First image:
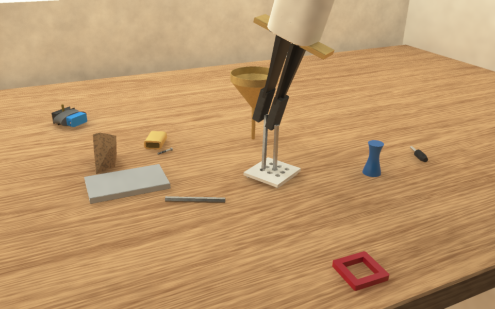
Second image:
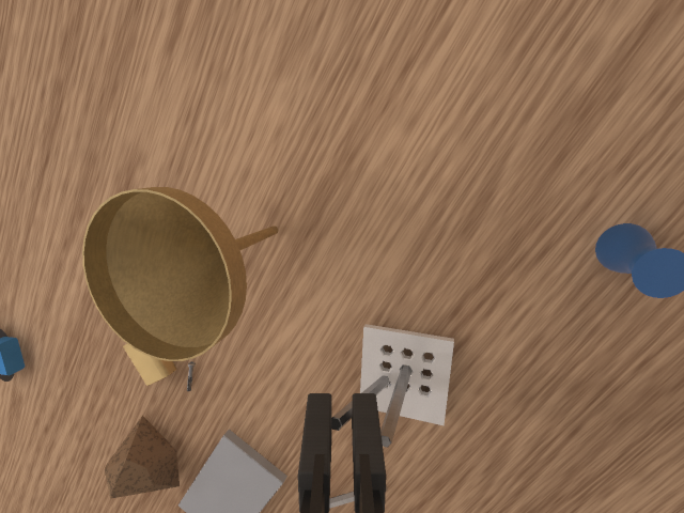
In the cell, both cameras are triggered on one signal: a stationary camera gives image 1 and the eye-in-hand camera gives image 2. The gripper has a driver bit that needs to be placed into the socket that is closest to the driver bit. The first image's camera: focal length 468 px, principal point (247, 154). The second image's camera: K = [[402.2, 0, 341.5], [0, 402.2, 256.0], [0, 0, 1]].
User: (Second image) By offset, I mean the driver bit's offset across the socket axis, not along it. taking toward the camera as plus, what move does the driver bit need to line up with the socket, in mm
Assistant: -2 mm
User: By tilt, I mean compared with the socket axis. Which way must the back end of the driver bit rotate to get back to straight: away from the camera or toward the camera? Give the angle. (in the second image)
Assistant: Away from the camera, 11°
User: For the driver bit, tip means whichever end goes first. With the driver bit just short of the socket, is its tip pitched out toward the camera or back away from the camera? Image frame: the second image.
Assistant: Back away from the camera
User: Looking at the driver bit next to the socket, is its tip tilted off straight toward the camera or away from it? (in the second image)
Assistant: Its tip is tilted off away from the camera.
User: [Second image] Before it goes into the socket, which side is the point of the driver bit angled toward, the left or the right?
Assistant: It's angled toward the right.
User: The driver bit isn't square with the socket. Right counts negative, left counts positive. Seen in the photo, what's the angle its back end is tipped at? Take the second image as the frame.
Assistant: 11°
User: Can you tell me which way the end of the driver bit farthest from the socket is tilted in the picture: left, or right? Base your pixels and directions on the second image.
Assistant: Left
